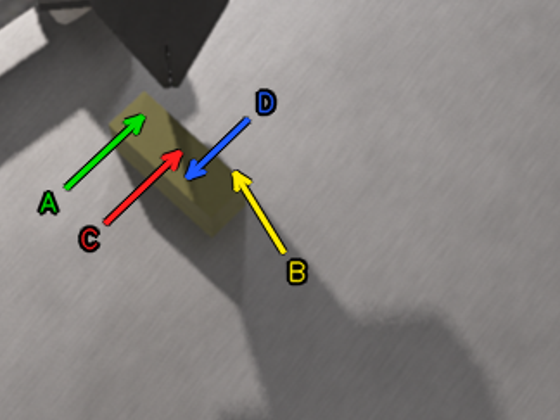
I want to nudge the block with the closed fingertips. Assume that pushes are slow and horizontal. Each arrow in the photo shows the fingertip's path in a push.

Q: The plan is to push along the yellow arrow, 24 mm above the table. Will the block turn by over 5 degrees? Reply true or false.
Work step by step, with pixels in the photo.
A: The push goes from (283, 251) to (235, 174).
In the photo, it goes mostly up.
The center of mass is at (178, 165). Projected to the push's height, it's at (177, 157).
The push's line passes right of the center of mass.
Pushing up, right of the center of mass, turns it counterclockwise.
Answer: true
